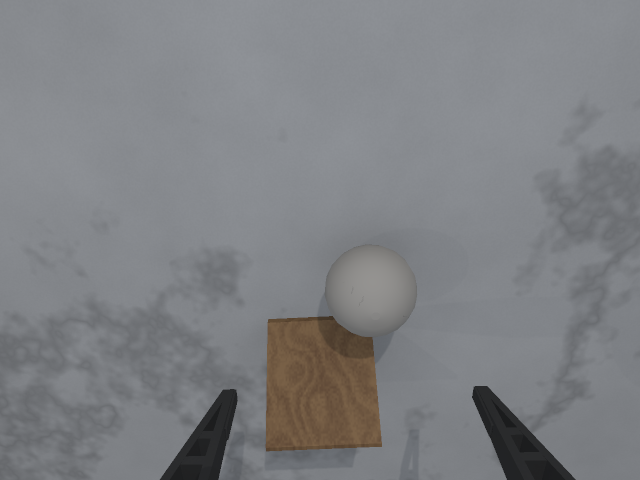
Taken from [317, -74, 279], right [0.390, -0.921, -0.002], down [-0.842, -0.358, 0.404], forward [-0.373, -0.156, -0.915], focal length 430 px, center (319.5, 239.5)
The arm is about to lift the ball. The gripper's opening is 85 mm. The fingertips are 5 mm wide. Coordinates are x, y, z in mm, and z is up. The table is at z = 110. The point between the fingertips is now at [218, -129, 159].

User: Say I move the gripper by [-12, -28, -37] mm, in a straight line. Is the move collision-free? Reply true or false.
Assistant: false

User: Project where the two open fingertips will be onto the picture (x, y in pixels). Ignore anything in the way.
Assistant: [301, 372] and [486, 370]

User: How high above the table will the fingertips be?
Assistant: 13 mm

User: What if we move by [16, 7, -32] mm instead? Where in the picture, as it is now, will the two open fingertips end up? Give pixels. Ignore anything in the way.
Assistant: [246, 304] and [453, 301]

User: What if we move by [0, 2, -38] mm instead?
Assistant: [248, 331] and [441, 328]

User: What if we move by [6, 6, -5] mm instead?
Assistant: [228, 366] and [461, 363]

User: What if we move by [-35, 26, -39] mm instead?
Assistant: [174, 368] and [357, 365]
